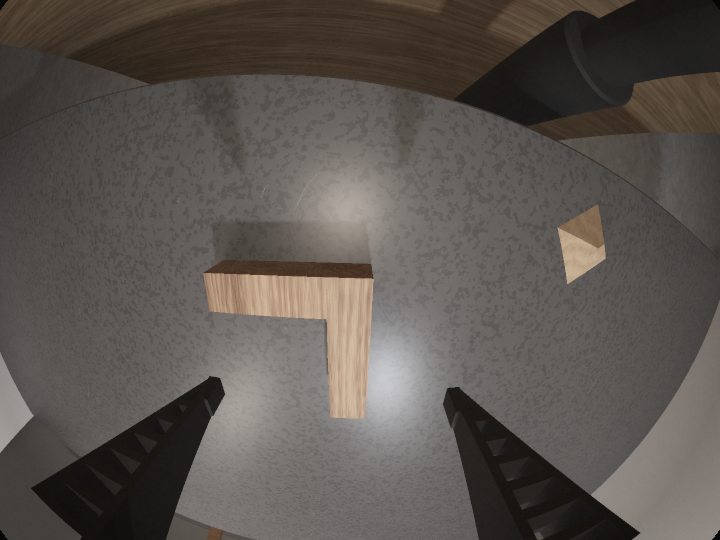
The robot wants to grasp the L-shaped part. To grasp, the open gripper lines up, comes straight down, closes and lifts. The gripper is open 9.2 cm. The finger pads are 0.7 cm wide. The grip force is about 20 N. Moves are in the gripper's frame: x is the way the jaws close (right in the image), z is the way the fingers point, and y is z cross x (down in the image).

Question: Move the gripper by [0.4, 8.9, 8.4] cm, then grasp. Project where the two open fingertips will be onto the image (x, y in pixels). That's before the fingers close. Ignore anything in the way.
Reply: [292, 399] and [404, 403]

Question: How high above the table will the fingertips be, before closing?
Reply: 1.4 cm

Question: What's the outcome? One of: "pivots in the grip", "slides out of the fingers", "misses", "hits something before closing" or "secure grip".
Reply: secure grip

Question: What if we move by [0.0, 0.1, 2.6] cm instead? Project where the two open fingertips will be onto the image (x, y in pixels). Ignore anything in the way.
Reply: [243, 355] and [430, 362]

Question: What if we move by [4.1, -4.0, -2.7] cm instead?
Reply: [295, 355] and [599, 340]

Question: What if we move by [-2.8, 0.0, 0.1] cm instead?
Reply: [173, 374] and [376, 396]

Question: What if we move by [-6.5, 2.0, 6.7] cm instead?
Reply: [188, 333] and [310, 345]

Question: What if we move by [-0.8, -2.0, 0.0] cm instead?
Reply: [195, 344] and [433, 357]

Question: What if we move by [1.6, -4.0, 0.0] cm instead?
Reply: [240, 302] and [504, 307]

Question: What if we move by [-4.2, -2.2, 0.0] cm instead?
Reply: [136, 330] and [339, 353]

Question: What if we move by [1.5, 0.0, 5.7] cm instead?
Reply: [286, 324] and [443, 327]
